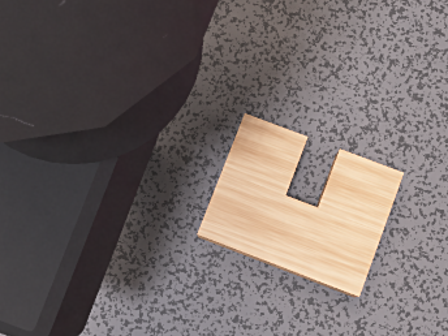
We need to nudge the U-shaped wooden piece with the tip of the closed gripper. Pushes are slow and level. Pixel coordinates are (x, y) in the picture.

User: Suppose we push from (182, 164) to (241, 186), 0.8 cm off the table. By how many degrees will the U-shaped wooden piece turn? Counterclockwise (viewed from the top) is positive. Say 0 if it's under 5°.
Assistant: 0
